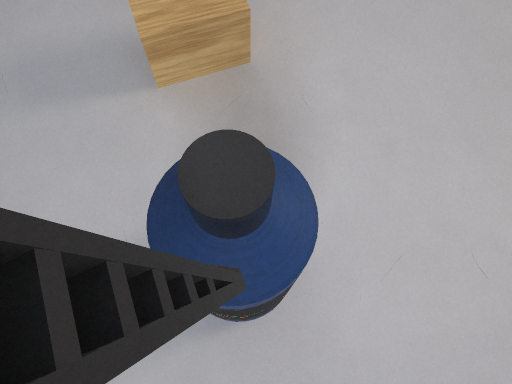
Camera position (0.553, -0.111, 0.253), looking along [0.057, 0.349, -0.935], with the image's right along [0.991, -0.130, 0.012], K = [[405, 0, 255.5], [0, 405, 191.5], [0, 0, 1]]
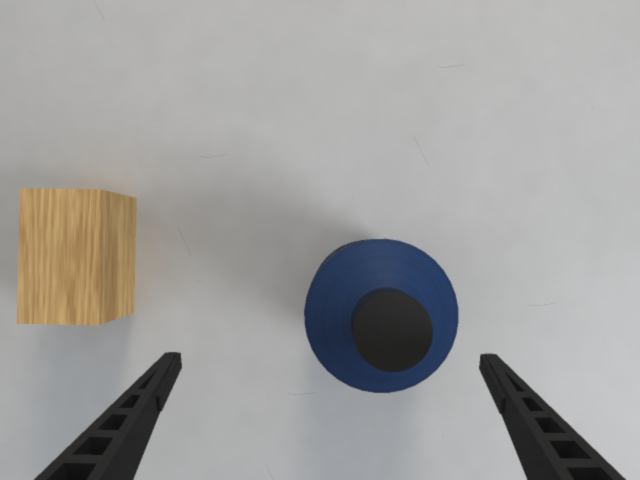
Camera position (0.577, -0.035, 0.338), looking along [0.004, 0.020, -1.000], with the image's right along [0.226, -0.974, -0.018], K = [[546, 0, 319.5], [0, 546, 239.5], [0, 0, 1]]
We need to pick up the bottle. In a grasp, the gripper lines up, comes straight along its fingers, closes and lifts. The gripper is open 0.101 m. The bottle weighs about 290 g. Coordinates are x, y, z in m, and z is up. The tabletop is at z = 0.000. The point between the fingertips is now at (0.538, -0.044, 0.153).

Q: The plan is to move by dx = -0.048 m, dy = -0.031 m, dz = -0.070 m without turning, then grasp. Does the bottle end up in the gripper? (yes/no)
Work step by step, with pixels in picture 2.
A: Open fingertips: (263, 443) and (480, 445)
Their height above the table: 0.083 m
Way in: clear.
Between the pads: nothing. They close 0.028 m to the side of it.
Answer: no

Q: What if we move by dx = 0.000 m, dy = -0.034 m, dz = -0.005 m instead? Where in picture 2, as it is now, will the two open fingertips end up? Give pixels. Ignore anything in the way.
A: (279, 378) and (571, 380)

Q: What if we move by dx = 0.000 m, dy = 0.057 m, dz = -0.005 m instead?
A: (27, 319) and (314, 320)
